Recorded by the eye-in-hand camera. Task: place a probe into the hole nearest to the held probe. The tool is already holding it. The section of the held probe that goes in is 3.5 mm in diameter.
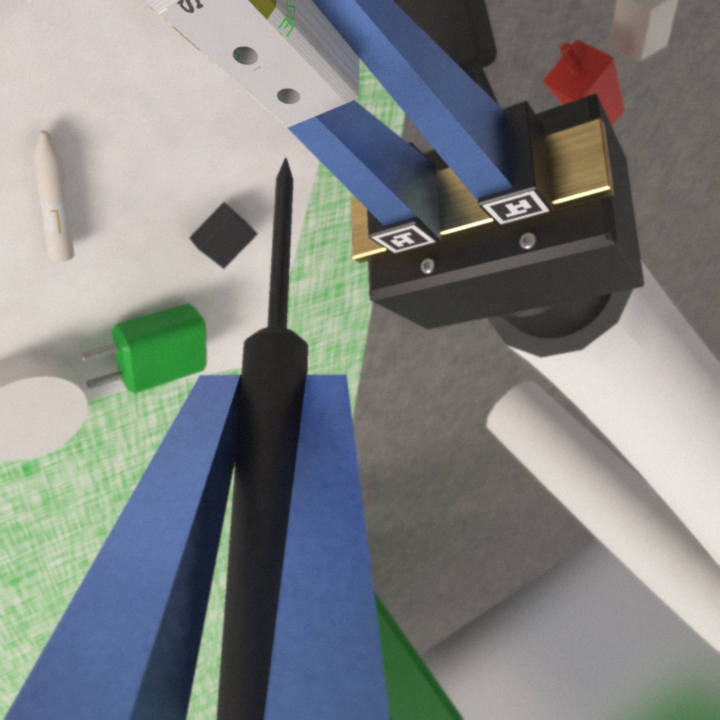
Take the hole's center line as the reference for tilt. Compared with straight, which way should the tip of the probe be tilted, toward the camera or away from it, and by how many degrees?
Toward the camera, 6°
